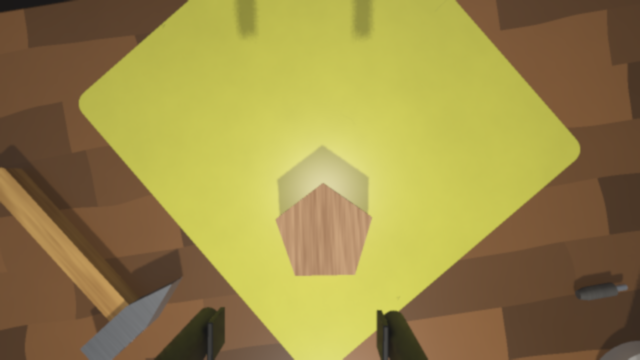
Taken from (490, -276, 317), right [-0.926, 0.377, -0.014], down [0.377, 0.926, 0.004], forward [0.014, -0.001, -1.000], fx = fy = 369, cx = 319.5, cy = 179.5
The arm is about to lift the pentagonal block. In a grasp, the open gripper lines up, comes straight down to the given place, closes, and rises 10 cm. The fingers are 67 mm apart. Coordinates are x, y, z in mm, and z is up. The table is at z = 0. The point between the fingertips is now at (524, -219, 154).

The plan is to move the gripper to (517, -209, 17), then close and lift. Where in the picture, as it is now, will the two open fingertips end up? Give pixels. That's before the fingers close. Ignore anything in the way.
(282, 266) and (365, 267)

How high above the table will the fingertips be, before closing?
17 mm

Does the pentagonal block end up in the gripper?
Yes

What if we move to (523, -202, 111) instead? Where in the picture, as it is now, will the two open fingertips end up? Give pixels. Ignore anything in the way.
(259, 322) and (379, 324)

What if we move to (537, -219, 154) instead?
(198, 335) and (349, 338)
